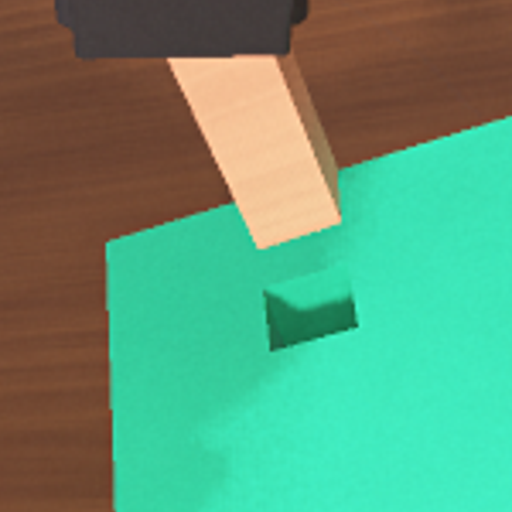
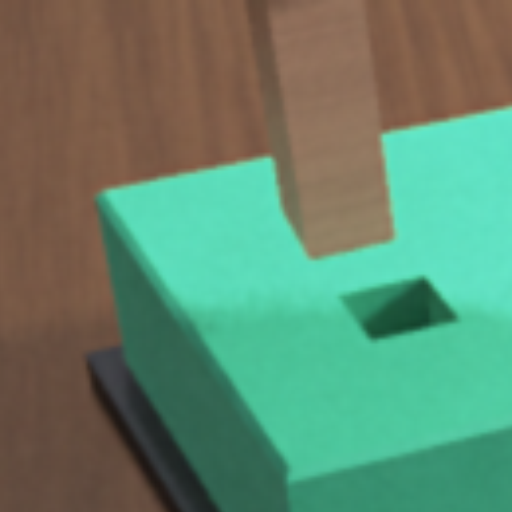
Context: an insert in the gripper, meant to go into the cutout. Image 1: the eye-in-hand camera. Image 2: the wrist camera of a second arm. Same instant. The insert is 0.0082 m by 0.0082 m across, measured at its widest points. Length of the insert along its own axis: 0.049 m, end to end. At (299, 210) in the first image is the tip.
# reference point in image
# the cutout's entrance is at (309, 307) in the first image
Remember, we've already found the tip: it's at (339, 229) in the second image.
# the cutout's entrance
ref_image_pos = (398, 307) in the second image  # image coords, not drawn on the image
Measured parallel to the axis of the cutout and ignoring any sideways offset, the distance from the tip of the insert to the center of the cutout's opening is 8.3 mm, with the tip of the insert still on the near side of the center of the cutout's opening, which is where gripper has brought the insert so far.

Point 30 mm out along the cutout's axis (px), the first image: (220, 52)
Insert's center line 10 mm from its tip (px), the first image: (263, 126)
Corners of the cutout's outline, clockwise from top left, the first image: (262, 287), (347, 263), (358, 327), (270, 351)
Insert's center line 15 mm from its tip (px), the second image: (316, 80)
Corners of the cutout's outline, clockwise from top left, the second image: (336, 295), (425, 275), (461, 320), (371, 341)
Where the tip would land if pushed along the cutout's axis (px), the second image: (348, 310)
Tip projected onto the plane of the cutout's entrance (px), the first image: (319, 272)
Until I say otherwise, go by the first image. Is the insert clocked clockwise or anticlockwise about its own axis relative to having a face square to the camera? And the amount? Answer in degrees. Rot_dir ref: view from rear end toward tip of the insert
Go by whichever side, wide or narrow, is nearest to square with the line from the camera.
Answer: Clockwise, 12.9°
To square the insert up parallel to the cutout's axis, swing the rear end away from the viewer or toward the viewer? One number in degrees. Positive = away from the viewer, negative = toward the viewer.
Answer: -3.7
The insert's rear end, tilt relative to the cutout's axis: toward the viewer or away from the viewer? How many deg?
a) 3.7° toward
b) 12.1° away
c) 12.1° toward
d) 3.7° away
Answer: d
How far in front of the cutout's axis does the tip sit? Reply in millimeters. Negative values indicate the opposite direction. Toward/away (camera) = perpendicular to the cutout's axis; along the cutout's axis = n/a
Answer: -4.1
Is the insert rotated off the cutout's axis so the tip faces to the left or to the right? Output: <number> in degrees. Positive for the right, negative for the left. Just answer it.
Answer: 4.2
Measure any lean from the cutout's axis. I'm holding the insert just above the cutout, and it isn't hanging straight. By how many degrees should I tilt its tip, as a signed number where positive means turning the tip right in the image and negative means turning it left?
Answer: -4.2°
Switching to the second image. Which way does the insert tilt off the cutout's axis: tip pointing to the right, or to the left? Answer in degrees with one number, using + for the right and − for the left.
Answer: 1.6
